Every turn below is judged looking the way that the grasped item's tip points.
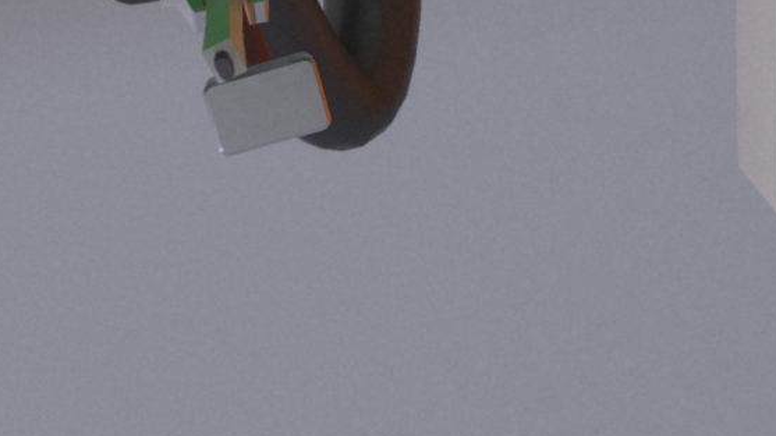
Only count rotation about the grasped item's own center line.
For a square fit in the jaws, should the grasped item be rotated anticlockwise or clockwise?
anticlockwise
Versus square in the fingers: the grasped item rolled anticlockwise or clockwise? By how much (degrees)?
19° clockwise
